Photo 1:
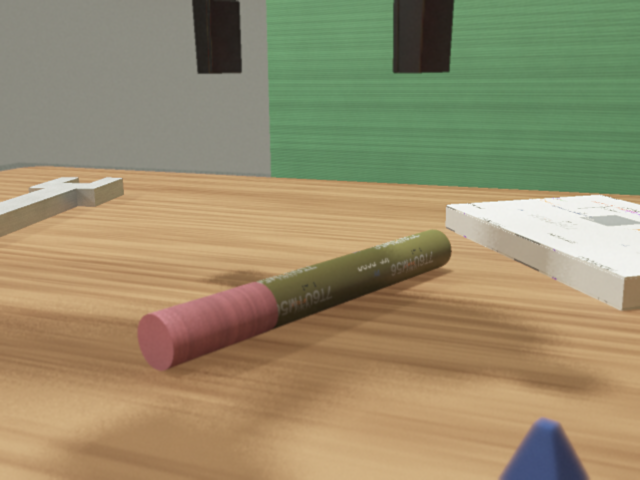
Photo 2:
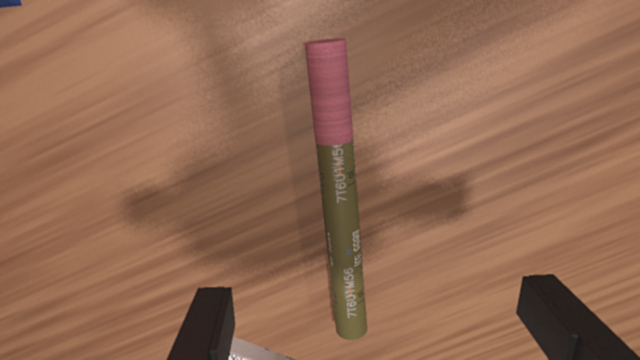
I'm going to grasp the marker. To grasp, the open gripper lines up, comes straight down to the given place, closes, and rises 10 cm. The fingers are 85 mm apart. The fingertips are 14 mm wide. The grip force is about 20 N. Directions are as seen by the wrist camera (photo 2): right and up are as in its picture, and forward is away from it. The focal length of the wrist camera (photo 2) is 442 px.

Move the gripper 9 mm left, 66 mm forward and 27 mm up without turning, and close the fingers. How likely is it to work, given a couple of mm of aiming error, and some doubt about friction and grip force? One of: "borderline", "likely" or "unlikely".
borderline

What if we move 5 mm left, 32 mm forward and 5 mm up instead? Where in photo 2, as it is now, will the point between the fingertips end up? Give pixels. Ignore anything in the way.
(353, 262)

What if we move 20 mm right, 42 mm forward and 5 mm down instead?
(414, 282)
